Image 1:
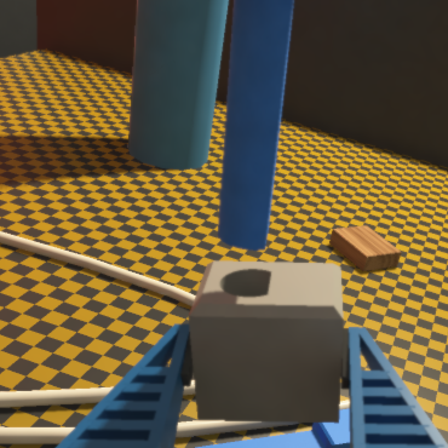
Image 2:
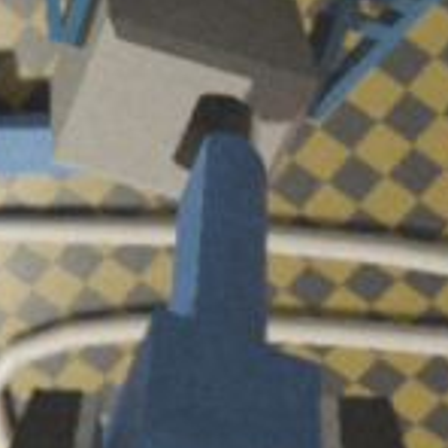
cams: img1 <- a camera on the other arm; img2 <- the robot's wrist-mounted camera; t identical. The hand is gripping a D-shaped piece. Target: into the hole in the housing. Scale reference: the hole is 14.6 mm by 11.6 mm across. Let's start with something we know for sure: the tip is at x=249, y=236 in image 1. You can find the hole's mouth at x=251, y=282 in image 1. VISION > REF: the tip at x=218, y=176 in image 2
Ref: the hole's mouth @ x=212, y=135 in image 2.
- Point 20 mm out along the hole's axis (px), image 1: x=248, y=200
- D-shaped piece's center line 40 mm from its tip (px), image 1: x=267, y=49
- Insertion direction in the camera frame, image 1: [-0.02, 0.87, 0.49]
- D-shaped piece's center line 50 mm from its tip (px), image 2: x=208, y=377
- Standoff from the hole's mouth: 12 mm
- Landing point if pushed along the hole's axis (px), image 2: x=212, y=135
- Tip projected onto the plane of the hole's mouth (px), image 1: x=250, y=282

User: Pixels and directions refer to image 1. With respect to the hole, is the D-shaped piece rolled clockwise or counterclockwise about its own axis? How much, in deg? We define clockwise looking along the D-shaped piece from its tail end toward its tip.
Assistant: 0°

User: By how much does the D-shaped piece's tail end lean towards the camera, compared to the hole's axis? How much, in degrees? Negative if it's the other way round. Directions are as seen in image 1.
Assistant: 2

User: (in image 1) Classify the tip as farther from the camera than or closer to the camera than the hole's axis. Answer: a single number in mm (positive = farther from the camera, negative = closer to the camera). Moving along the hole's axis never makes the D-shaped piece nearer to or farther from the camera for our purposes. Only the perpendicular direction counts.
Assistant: 0

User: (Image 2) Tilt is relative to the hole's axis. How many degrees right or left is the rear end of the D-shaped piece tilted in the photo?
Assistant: 6° left.

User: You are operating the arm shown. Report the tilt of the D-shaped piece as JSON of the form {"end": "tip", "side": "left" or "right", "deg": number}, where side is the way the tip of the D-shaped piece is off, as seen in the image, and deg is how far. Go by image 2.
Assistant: {"end": "tip", "side": "right", "deg": 6}
